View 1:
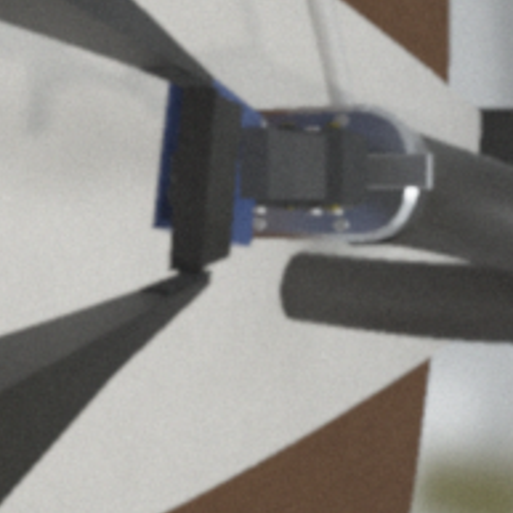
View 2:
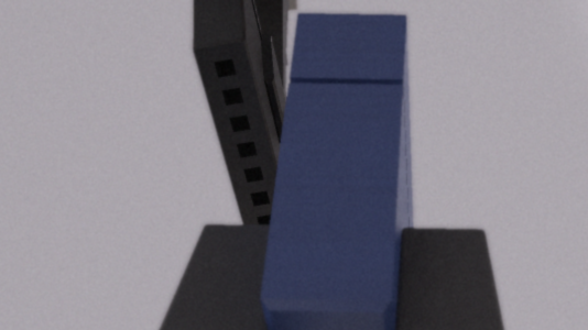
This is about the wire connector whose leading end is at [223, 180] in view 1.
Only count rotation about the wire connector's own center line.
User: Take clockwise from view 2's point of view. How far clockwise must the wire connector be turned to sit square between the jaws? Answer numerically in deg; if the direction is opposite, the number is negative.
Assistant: 4.5
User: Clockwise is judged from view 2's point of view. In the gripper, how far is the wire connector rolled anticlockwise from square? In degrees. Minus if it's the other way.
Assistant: 4.5
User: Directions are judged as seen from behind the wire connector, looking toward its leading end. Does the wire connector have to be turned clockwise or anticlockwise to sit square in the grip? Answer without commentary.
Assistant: Anticlockwise
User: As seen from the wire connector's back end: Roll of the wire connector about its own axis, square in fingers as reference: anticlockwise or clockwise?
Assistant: Clockwise
